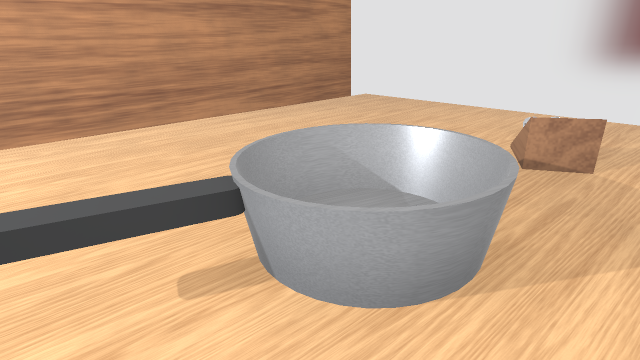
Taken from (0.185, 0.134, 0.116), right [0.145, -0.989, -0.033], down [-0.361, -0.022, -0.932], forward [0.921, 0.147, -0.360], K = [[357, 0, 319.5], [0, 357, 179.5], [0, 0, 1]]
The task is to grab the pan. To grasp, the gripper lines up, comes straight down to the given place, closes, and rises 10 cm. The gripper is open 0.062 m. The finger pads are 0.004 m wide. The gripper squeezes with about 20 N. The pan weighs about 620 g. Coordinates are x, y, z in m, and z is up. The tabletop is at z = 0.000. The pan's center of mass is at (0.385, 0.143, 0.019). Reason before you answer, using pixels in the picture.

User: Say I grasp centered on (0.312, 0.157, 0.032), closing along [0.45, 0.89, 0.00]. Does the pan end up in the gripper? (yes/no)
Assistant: Open fingertips: (261, 234) and (383, 278)
Their height above the table: 0.032 m
Way in: a finger hits the pan at (259, 191).
Answer: no
